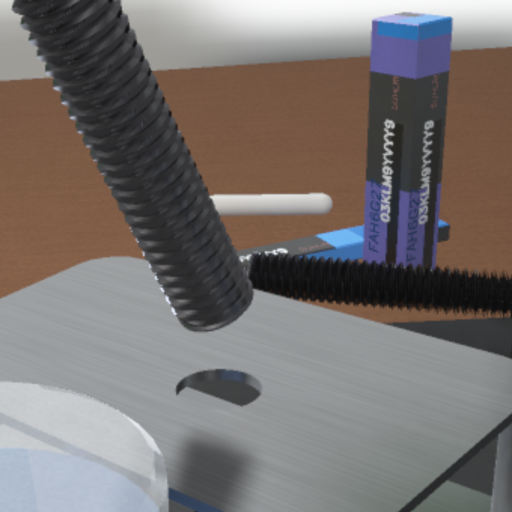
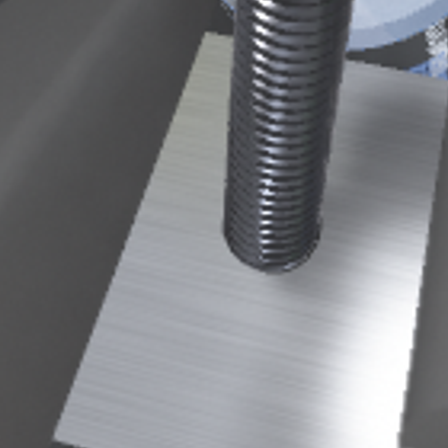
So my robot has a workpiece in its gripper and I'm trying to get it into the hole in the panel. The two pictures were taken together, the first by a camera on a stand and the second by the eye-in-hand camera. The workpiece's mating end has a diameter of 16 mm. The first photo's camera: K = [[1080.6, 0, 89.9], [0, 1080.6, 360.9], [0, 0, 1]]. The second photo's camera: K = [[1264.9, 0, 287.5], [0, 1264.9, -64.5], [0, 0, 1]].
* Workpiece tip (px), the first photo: (216, 305)
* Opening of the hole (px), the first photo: (218, 388)
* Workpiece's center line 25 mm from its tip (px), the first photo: (166, 205)
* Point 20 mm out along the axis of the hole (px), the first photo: (216, 294)
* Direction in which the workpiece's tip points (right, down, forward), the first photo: [0.43, 0.69, 0.59]
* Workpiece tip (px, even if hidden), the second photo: (269, 231)
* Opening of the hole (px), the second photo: (274, 225)
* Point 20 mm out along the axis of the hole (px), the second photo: (256, 207)
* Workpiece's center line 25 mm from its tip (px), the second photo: (278, 147)
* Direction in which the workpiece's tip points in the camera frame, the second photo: [-0.07, 0.68, 0.73]
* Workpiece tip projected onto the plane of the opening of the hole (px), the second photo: (283, 244)
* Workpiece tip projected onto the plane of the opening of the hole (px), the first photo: (218, 379)
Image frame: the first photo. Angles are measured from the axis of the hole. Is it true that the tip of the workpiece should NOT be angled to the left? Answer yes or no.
no
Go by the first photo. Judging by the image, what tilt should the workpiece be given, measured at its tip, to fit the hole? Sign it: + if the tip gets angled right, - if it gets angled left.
-20°
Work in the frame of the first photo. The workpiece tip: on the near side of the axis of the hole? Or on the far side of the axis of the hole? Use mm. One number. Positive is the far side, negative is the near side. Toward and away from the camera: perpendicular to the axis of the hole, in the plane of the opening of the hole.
4
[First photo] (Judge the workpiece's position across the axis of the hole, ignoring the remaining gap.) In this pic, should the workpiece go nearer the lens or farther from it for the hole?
Nearer
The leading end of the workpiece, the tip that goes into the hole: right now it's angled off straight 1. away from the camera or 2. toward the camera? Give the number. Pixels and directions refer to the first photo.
1
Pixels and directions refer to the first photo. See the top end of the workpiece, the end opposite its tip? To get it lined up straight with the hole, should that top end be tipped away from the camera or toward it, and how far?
Away from the camera, 16 degrees.
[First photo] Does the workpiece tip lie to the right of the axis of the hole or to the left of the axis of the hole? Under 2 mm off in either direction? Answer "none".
none
